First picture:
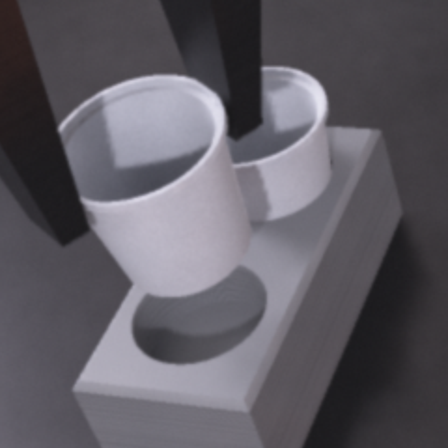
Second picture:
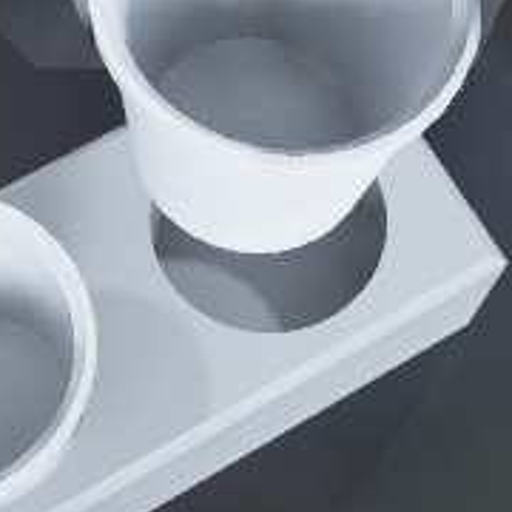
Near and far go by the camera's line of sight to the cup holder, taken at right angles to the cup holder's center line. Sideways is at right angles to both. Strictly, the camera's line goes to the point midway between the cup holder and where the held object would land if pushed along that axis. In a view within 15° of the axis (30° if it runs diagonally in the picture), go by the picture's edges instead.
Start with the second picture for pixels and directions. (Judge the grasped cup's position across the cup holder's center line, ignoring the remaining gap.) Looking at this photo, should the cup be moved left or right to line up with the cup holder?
It should be moved right.

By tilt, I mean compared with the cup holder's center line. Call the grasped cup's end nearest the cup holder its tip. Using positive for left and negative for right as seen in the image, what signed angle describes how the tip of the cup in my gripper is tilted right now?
4°

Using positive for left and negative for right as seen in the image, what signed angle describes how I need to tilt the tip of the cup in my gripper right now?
-4°

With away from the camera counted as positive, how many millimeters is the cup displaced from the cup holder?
1.9 mm

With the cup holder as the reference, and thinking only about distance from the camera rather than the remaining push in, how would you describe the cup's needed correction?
Closer to the camera

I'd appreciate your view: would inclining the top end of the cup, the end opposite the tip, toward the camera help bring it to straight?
Yes

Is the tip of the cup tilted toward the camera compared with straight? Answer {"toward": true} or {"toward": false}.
{"toward": true}

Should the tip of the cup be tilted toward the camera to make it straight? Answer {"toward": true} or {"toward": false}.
{"toward": false}
